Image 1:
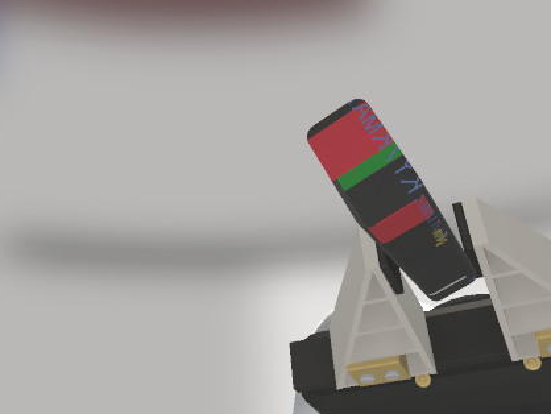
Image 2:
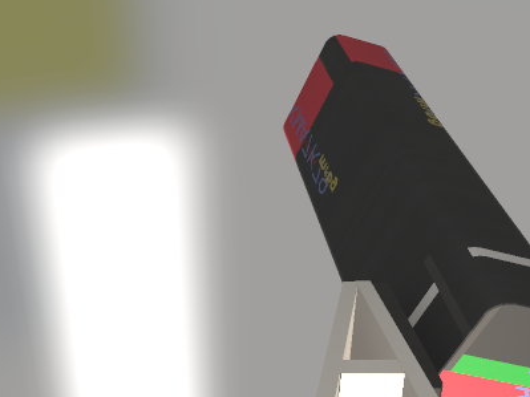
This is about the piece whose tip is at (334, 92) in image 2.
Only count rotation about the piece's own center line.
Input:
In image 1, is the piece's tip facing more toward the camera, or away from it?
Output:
toward
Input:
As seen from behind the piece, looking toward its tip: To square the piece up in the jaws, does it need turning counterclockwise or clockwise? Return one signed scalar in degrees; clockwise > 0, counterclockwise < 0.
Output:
-18
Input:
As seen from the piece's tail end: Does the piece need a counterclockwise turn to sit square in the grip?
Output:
yes
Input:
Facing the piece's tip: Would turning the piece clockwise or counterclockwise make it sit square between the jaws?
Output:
clockwise
